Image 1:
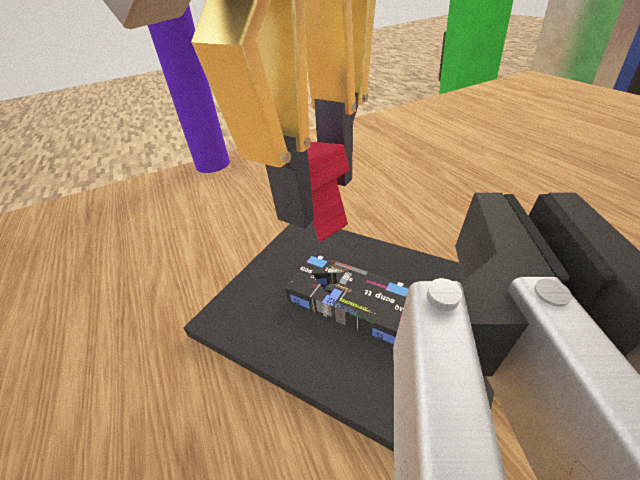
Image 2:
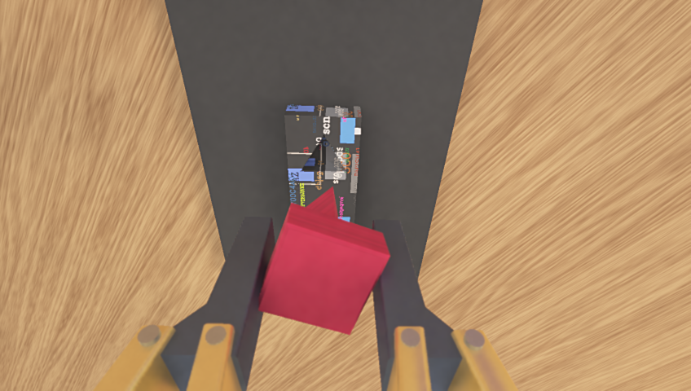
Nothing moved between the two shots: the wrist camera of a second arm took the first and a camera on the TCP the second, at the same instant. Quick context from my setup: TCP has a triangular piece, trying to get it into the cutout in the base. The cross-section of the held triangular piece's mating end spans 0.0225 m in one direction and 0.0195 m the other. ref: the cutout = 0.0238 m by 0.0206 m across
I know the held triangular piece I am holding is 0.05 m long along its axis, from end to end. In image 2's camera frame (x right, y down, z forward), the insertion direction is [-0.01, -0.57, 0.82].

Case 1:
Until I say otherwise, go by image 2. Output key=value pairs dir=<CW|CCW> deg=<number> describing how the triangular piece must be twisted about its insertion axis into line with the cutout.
dir=CCW deg=20
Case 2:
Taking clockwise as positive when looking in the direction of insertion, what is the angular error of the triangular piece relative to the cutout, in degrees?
20°
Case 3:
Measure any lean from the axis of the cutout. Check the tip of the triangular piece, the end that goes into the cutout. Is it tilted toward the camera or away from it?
Away from it
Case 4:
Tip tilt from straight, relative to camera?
13° away from the camera.
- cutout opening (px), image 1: (329, 279)
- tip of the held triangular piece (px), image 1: (327, 231)
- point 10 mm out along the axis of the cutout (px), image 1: (327, 269)
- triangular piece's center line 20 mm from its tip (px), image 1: (318, 202)
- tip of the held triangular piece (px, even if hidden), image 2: (321, 212)
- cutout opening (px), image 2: (323, 160)
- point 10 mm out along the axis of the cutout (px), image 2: (322, 169)
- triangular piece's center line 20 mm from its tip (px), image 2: (321, 235)
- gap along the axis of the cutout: 41 mm
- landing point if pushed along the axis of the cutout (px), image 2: (325, 163)
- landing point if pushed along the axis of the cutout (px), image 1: (332, 279)
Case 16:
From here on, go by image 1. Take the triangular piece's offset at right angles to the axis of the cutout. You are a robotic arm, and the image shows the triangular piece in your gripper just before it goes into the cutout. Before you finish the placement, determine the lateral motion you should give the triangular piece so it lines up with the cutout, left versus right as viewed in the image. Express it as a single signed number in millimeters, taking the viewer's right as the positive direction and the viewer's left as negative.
-2 mm
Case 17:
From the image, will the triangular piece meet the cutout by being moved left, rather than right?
Yes
